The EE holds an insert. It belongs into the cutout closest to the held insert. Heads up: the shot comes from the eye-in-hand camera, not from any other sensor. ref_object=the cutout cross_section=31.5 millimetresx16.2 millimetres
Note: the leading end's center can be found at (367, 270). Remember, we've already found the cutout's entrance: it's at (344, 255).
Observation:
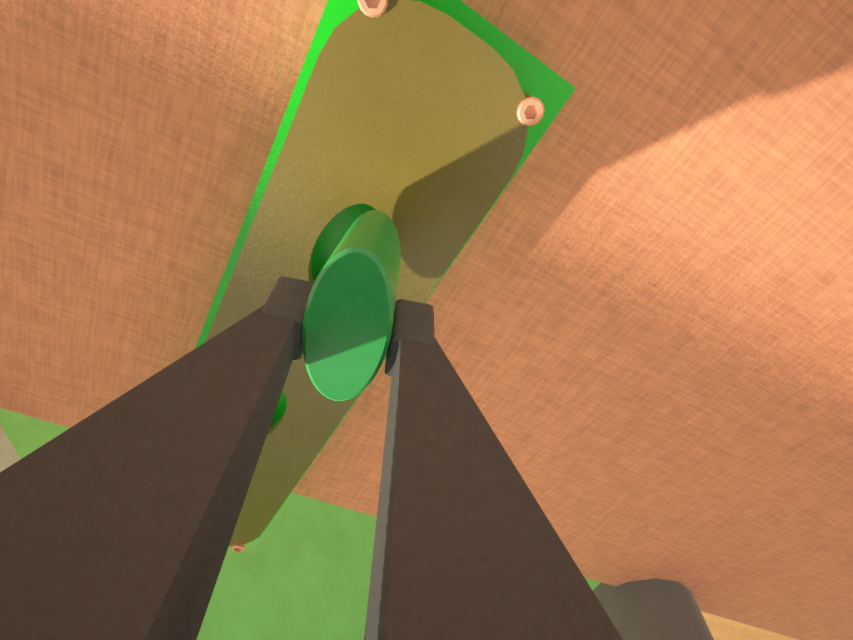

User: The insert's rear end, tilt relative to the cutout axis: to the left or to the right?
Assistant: left
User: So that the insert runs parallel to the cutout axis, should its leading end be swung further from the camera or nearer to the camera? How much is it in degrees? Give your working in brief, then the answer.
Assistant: If it were straight, the insert would be seen about 29° from end-on
It's seen about 19° from end-on
Its rear end leans 29 - 19 = 10° nearer to the camera, so its leading end points further from the camera
Answer: nearer, 10°
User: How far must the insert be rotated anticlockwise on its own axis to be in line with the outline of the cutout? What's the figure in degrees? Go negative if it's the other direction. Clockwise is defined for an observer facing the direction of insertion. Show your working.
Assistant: Across its leading end, its midline runs from (339, 264) to (395, 276)
Matched to the cutout, that would run from (342, 256) to (392, 284)
So it's rolled about 18° anticlockwise
Answer: -18
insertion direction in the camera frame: [-0.01, -0.57, 0.82]
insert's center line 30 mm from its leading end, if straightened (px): (352, 343)
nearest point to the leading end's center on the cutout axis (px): (339, 269)
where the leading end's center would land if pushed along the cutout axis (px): (371, 255)
